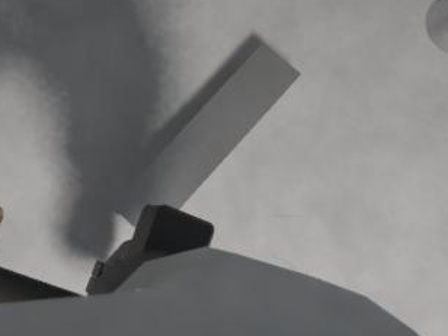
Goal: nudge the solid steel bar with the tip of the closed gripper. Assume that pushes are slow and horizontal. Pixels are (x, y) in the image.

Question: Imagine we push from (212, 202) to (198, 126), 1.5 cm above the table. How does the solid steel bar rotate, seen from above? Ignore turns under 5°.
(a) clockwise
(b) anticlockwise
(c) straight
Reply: a
